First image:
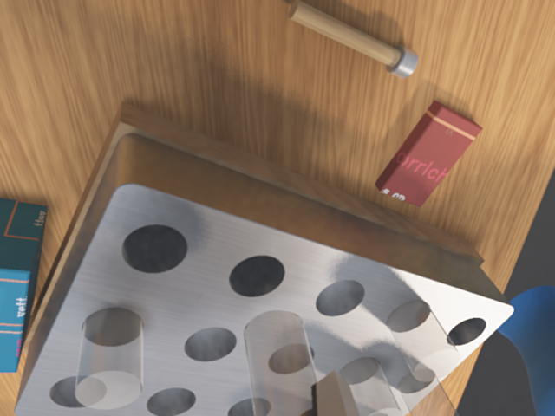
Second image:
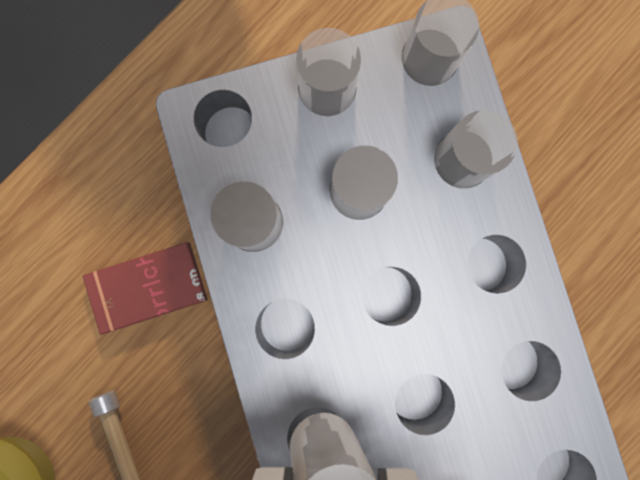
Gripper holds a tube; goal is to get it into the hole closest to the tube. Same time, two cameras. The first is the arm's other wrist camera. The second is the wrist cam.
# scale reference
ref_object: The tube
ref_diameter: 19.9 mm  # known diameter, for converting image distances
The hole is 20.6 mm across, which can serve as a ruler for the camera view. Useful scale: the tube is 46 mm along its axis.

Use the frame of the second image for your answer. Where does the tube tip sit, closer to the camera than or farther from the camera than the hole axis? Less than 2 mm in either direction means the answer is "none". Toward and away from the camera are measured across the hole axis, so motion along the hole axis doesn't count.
closer
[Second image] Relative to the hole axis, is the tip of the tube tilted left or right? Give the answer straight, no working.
left
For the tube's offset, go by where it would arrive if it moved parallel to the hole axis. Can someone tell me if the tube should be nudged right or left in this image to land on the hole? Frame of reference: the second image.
It should be nudged left.
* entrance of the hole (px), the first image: (257, 276)
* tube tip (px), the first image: (273, 327)
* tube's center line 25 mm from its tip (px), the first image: (286, 398)
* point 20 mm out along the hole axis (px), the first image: (268, 319)
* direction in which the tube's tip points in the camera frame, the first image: [-0.18, -0.62, 0.76]
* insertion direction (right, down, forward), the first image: [-0.23, -0.58, 0.78]
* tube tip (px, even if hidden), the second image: (322, 445)
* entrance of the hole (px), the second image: (317, 438)
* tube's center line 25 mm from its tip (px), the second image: (331, 476)
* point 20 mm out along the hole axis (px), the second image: (317, 458)
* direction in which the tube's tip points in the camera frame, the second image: [-0.09, 0.07, 0.99]
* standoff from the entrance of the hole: 21 mm
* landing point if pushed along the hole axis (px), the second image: (322, 427)
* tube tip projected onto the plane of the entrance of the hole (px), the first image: (261, 283)
